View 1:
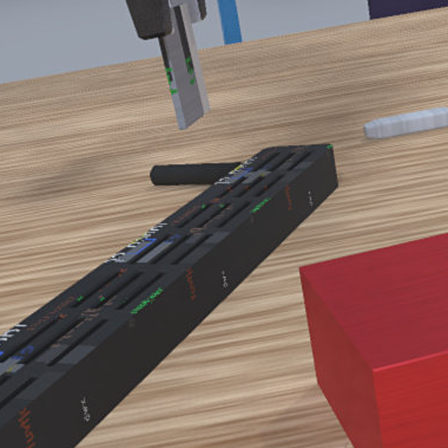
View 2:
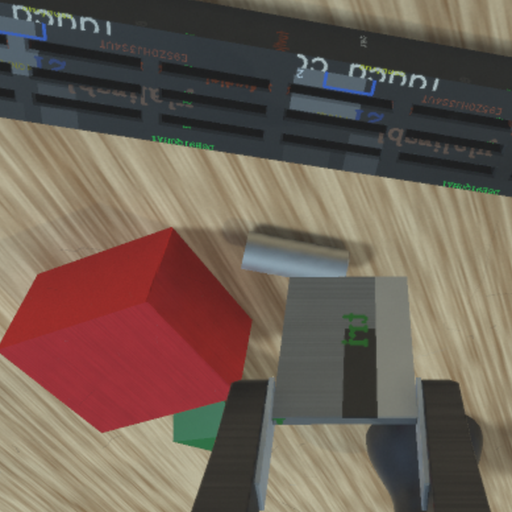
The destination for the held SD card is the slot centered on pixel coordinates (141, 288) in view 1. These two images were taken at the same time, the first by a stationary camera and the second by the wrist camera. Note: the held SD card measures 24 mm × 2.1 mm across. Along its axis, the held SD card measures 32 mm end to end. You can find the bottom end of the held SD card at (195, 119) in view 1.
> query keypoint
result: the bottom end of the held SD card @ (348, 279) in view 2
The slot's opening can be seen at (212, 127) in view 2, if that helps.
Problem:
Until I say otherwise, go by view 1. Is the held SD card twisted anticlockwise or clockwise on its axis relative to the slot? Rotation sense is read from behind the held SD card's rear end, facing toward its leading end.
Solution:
Anticlockwise

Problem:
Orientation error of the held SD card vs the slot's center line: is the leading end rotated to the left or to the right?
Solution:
Right

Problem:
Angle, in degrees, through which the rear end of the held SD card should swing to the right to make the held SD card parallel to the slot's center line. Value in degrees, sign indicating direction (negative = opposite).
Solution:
2

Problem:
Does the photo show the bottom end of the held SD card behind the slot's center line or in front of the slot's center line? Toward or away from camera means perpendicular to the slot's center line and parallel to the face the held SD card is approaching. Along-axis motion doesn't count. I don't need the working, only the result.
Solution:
Behind

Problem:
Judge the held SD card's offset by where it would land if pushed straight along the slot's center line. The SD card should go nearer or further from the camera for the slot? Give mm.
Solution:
Nearer, 27 mm.

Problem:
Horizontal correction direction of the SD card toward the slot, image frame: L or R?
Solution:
L

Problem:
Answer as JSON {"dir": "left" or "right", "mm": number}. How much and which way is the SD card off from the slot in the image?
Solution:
{"dir": "right", "mm": 24}

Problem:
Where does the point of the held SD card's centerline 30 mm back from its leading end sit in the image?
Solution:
(171, 15)

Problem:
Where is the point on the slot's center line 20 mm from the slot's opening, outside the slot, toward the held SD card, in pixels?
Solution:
(126, 217)

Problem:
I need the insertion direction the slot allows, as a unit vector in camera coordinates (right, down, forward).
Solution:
[0.16, 0.95, 0.28]

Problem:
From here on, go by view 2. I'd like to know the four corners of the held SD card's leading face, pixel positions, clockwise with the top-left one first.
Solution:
(289, 276), (407, 276), (406, 283), (290, 283)

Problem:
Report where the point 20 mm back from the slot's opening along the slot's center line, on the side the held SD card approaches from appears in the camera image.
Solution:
(194, 181)

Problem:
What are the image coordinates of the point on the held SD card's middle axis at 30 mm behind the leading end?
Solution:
(344, 410)

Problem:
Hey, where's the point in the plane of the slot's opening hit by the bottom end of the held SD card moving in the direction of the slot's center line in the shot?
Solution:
(352, 168)

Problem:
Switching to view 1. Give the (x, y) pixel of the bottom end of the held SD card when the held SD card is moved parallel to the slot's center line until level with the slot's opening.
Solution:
(218, 239)
